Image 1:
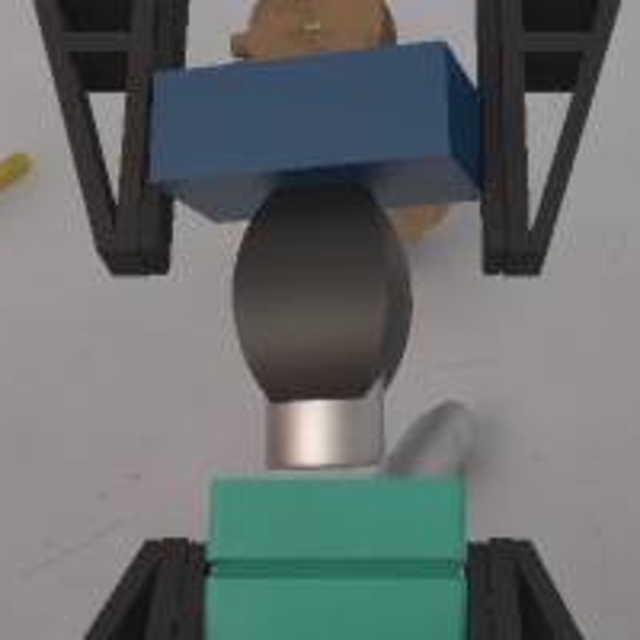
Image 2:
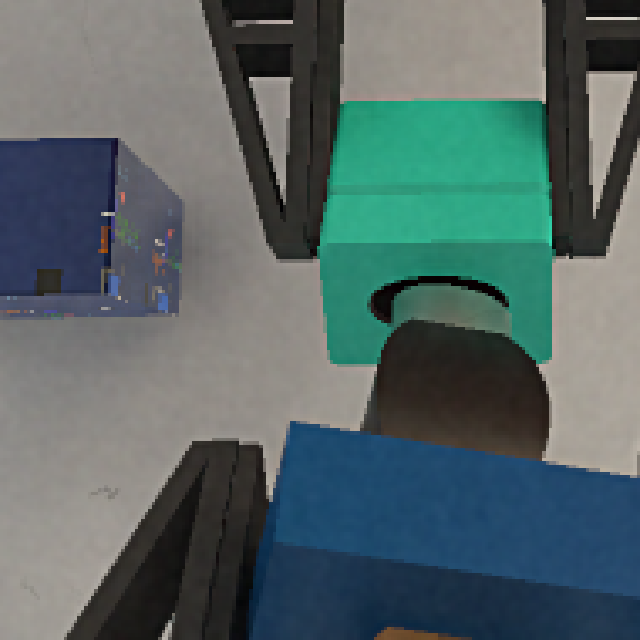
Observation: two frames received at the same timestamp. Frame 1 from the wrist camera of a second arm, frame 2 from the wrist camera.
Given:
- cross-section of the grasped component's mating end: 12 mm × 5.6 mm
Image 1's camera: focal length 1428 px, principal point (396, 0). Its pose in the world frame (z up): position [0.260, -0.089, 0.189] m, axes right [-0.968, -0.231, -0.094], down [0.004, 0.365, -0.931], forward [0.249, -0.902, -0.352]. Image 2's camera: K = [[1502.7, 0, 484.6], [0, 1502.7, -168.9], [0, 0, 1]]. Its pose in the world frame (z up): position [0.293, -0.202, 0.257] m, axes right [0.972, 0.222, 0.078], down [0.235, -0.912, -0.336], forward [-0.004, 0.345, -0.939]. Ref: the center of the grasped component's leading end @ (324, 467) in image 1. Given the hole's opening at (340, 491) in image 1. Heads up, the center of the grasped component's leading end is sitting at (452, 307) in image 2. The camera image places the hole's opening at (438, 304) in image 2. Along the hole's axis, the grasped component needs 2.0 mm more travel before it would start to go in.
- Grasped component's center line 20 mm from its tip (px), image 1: (323, 258)
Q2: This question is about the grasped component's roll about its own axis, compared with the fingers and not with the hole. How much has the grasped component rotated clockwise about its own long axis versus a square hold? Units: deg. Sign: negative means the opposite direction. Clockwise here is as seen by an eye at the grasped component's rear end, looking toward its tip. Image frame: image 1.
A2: 14
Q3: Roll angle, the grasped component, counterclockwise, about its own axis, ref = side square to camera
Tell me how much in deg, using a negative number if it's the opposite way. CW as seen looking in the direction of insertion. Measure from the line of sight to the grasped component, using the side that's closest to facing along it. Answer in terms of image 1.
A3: -17
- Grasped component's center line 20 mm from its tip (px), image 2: (451, 465)
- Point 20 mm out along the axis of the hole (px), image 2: (430, 471)
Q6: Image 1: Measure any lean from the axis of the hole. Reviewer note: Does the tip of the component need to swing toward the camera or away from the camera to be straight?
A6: The tip needs to swing 4° toward the camera.
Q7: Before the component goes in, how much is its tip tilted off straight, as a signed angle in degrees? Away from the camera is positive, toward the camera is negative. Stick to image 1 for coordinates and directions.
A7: +4°
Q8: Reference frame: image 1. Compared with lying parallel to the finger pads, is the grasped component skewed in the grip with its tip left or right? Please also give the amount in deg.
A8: 1 degree right
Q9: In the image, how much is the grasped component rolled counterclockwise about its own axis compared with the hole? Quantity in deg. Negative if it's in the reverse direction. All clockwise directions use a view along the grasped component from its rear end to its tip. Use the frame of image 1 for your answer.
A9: -14
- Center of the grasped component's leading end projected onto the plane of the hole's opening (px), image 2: (452, 292)
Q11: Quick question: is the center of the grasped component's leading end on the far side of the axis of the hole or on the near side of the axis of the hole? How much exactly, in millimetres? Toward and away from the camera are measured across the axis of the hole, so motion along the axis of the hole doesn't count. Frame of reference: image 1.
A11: 1.6 mm to the near side
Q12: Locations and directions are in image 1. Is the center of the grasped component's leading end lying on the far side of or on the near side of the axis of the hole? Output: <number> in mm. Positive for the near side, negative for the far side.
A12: 1.6
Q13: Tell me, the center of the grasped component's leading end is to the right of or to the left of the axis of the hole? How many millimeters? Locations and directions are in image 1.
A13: 1.6 mm left
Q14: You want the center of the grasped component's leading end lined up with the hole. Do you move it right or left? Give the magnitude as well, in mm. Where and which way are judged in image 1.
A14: 1.6 mm right
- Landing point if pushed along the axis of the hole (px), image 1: (324, 489)
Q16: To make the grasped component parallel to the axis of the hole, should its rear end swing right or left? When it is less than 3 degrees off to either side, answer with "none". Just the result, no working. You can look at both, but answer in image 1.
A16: none
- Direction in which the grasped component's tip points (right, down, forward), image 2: [-0.02, -0.40, 0.92]
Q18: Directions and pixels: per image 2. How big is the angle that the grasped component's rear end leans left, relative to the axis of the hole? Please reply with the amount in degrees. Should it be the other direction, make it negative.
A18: -1
